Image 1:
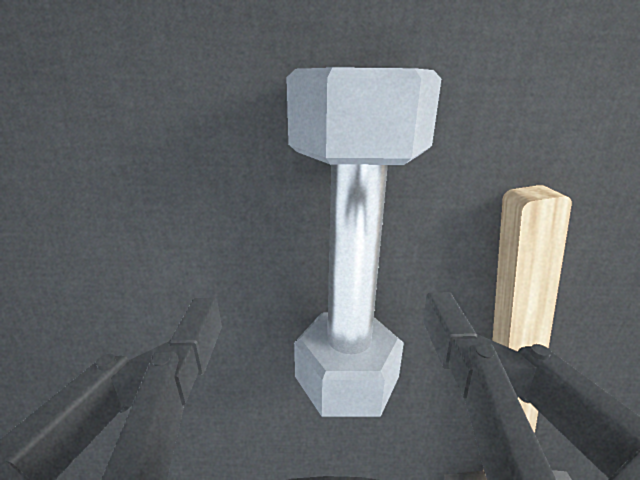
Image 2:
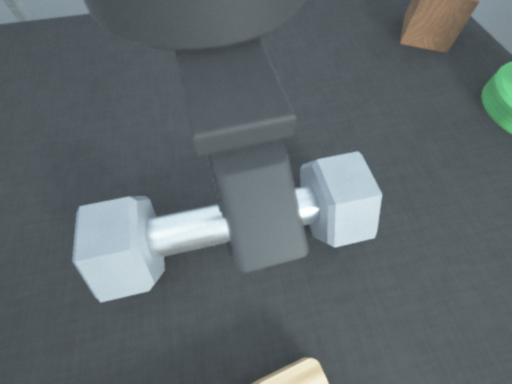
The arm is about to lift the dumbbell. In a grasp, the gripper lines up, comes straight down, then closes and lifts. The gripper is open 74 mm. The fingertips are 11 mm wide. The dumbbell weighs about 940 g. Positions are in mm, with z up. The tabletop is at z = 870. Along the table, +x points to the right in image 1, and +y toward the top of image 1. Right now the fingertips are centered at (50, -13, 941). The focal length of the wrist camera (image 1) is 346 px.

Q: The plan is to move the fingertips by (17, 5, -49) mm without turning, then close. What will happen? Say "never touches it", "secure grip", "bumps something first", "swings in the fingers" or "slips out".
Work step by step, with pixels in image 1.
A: Open fingertips: (279, 241) and (432, 238)
Their height above the table: 23 mm
Way in: clear.
The fingers overlap it by 15 mm from their tips.
Width at the pads: 24 mm
Once gripped, the pads press on it head-on.
Weight: about 940 g
Center of mass: (353, 257), 8 mm horizontally from the middle of where it's gripped
The pads can hold that.
Answer: secure grip

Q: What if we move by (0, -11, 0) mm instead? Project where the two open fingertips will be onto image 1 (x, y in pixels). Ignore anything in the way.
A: (223, 336) and (420, 331)

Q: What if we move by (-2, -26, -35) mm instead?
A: (240, 311) and (393, 308)

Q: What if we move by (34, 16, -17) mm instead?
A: (312, 250) and (503, 246)

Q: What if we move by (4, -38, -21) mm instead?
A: (249, 352) and (408, 349)

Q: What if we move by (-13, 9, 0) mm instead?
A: (178, 291) and (389, 286)

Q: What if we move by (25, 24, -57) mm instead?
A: (296, 199) and (450, 195)

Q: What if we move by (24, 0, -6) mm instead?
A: (287, 302) and (483, 298)

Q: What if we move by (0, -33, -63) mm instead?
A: (255, 291) and (385, 288)
